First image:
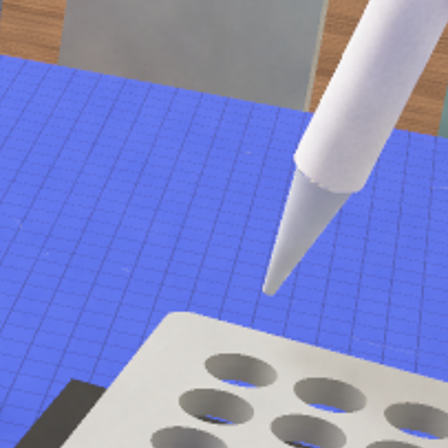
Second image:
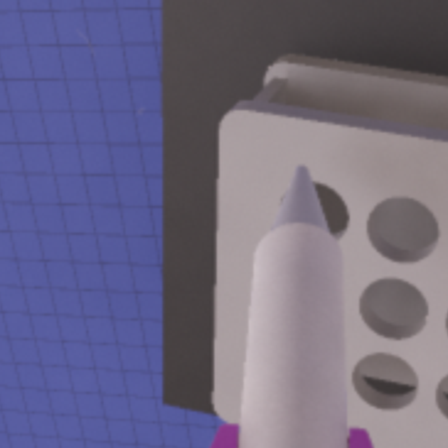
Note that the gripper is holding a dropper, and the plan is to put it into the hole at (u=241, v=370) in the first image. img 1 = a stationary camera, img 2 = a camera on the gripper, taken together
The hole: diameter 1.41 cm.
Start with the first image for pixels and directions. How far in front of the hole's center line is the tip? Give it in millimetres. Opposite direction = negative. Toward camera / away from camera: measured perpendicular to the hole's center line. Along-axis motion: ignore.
-13.7
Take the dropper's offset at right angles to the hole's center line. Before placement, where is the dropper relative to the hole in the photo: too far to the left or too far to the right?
It's too far to the right.
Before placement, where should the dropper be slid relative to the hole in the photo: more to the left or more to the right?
It should be slid more to the left.
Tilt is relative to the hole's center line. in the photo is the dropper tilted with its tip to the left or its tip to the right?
left
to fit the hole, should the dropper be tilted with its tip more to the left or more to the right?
right
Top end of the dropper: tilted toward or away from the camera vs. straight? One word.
toward
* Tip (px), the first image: (268, 291)
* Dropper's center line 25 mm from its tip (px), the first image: (319, 190)
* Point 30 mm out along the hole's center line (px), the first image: (266, 227)
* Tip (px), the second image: (301, 170)
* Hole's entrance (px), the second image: (313, 215)
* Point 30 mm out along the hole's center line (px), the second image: (268, 286)
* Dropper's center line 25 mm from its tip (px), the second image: (299, 244)
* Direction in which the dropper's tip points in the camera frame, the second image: [0.02, -0.59, 0.81]
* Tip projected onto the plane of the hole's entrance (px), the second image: (317, 148)
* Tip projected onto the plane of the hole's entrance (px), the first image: (258, 342)
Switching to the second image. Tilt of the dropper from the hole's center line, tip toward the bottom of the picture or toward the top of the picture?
Up
